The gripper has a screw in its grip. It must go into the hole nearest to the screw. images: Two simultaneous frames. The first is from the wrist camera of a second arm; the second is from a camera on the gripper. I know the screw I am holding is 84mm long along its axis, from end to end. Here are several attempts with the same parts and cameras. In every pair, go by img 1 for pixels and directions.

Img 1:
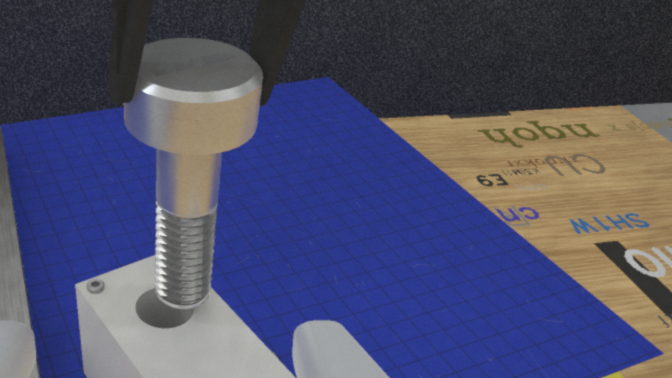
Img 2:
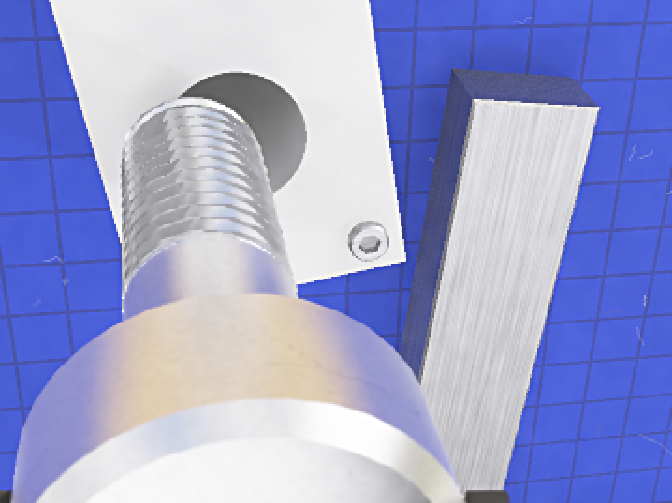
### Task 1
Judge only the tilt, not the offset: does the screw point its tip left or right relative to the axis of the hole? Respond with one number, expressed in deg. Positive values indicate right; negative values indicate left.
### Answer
0.0
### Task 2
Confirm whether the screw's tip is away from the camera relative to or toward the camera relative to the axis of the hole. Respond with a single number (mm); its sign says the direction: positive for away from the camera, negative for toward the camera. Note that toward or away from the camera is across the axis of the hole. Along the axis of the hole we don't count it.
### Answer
2.9
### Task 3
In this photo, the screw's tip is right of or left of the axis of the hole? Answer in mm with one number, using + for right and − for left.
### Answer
6.0
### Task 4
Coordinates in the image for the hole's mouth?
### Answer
(165, 306)
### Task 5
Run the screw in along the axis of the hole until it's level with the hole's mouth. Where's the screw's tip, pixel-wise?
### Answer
(182, 301)

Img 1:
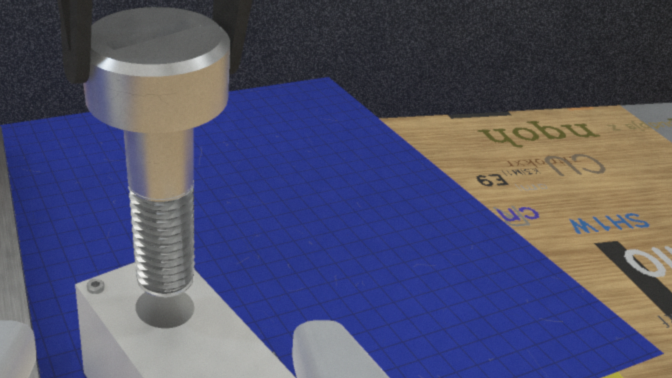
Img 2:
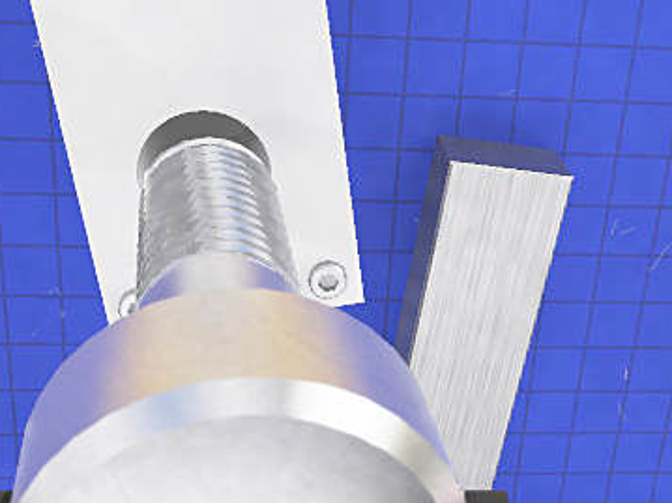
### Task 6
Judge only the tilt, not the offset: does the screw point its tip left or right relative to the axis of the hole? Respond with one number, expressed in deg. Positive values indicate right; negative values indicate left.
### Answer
2.9
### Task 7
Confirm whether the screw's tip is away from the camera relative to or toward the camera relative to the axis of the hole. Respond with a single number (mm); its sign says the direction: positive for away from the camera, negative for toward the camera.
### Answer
-2.5
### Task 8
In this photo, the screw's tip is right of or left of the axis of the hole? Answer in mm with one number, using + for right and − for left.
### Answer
-0.1
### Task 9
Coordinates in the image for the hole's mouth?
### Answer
(165, 306)
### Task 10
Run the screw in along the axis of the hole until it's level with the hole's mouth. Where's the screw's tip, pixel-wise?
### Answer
(164, 312)
